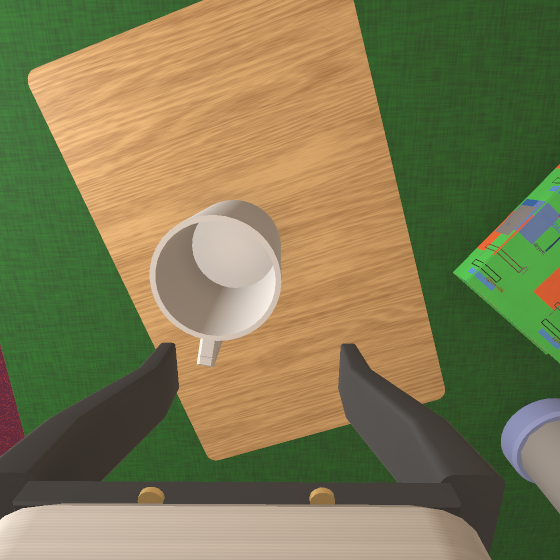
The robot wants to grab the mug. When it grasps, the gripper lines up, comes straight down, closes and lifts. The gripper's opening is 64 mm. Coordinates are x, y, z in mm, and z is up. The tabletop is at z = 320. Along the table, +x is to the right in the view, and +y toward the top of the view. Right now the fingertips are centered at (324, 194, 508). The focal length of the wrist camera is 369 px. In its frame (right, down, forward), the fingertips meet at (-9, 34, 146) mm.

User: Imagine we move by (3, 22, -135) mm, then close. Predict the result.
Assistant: It's held firmly, and lifts cleanly.

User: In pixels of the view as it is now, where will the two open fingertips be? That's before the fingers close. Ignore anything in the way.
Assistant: (229, 243) and (317, 243)

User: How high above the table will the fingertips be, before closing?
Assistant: 53 mm

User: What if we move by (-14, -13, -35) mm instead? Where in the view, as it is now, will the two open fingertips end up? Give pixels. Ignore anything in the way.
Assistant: (169, 353) and (298, 354)

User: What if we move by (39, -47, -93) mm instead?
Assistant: (277, 357) and (373, 358)

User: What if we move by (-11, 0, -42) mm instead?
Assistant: (178, 323) and (305, 324)

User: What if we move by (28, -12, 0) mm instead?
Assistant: (248, 393) and (406, 393)
